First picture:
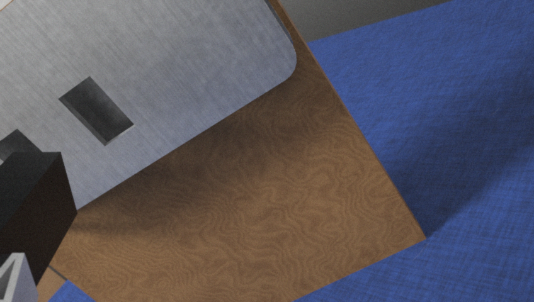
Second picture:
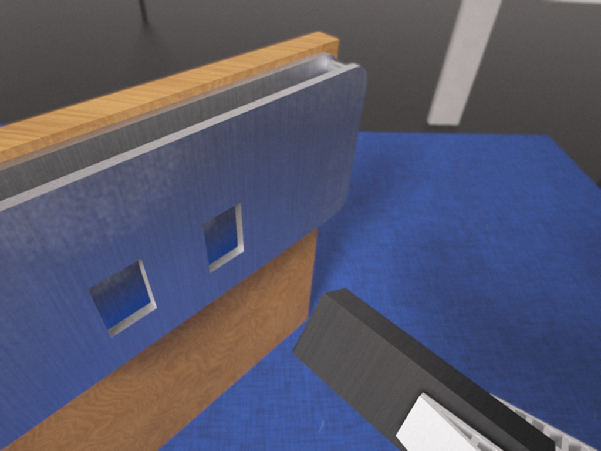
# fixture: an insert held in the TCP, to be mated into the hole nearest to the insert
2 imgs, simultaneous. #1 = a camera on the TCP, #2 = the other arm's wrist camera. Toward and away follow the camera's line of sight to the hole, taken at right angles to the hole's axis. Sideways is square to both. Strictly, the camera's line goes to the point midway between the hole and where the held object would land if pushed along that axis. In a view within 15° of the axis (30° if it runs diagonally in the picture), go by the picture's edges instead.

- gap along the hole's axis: 46.9 mm
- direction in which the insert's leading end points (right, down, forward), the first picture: [-0.02, -0.50, 0.86]
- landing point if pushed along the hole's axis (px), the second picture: (222, 240)
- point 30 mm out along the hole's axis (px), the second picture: (282, 285)
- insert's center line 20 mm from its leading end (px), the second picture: (370, 360)
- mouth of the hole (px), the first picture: (97, 112)
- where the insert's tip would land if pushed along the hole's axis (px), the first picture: (96, 114)
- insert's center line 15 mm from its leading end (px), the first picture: (24, 214)
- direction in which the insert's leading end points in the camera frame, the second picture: [-0.73, -0.50, 0.48]
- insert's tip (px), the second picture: (318, 318)
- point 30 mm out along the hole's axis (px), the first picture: (69, 151)
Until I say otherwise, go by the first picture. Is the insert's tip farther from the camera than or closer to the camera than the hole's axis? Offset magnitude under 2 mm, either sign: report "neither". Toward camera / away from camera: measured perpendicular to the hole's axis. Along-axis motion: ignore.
neither
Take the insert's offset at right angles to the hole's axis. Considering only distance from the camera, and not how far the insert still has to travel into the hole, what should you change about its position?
Move it closer to the camera
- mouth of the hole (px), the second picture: (225, 238)
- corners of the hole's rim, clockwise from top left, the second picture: (202, 223), (240, 202), (243, 251), (209, 273)
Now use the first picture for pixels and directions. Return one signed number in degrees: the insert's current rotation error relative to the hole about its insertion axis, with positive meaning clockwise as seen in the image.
33
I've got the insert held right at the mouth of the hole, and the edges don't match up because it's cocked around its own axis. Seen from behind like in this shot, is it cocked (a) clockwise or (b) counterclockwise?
a
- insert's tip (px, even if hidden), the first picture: (47, 183)
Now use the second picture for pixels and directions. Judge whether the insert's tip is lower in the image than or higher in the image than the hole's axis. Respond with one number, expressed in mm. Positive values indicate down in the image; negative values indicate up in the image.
1.1
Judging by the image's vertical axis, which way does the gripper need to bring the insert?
Up
